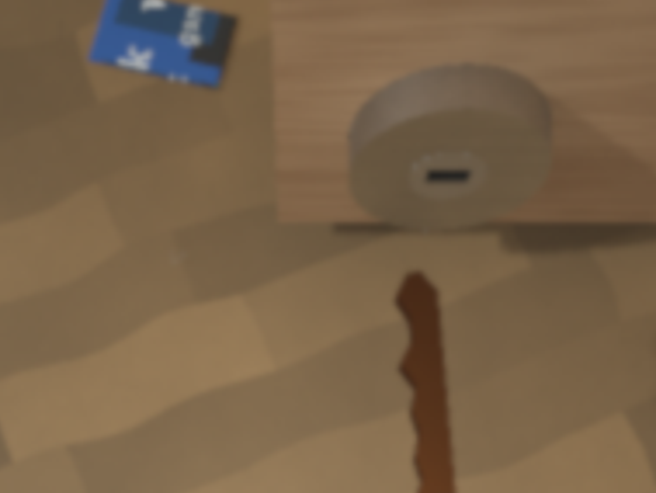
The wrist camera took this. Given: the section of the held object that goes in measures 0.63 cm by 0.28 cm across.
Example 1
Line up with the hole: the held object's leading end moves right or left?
right
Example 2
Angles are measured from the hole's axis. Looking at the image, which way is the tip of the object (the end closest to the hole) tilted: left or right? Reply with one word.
left
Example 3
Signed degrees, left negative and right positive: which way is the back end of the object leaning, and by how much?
+4°
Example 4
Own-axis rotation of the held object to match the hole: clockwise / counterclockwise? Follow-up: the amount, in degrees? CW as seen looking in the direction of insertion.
Hard to tell from this view: somewhere between 15° clockwise and 20° counterclockwise. A closer look or another angle would help.
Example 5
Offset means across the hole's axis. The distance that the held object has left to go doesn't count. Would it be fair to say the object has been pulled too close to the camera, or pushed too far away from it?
pulled
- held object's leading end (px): (412, 276)
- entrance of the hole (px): (447, 176)
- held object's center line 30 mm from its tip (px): (430, 484)
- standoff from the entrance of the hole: 23 mm
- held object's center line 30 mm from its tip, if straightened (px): (414, 484)
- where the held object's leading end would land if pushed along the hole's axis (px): (411, 123)
